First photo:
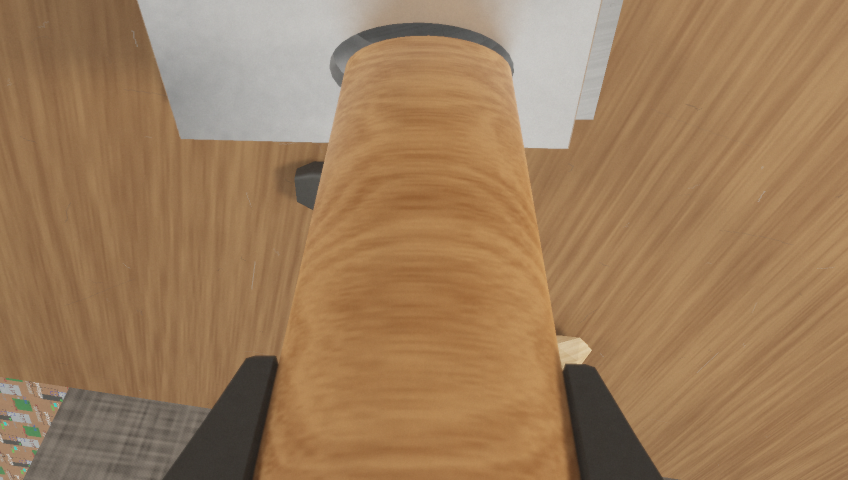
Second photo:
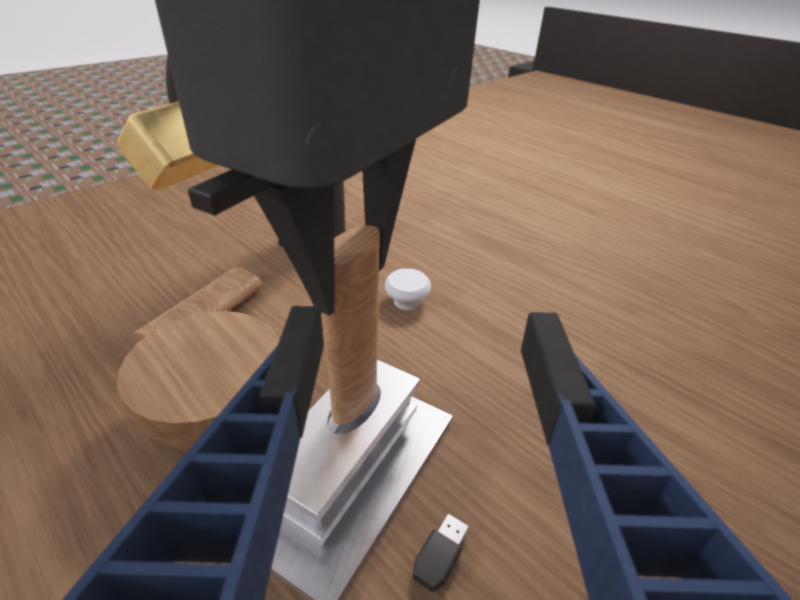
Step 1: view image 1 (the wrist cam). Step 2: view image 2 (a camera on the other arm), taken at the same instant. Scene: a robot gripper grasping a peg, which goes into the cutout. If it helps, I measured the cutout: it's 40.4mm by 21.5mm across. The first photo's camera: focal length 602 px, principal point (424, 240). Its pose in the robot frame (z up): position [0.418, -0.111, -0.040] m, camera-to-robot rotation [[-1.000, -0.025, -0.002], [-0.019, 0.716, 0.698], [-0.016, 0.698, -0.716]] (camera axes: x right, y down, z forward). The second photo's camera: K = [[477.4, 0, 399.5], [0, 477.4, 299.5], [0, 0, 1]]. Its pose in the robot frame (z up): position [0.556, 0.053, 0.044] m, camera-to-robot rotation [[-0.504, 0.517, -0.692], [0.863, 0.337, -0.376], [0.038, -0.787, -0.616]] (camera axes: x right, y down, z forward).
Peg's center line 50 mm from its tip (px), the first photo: (424, 233)
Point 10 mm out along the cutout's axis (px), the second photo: (354, 393)

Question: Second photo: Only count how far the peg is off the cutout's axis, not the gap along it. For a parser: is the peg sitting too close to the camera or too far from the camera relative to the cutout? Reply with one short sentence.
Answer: It is too far from the camera.

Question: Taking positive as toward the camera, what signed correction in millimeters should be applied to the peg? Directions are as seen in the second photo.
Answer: +1.7 mm
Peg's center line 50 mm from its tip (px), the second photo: (353, 331)
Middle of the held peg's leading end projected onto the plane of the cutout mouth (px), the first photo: (428, 66)
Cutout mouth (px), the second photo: (355, 406)
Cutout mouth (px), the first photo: (421, 70)

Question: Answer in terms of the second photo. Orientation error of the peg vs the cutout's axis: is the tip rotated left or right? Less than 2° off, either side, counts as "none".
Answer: none
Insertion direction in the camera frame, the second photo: [-0.04, 0.79, 0.62]
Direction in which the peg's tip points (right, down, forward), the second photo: [-0.04, 0.79, 0.62]
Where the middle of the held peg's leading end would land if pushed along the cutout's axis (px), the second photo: (355, 403)
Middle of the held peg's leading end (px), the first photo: (428, 72)
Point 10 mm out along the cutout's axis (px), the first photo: (420, 93)
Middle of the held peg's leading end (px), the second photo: (355, 400)
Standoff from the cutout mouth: 0.27 cm
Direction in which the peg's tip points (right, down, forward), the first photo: [0.02, -0.70, 0.71]

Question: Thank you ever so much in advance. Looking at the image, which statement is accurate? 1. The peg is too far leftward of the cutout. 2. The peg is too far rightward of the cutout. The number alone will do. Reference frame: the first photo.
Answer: 2

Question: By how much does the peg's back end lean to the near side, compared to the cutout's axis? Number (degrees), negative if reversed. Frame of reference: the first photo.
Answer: -0.1
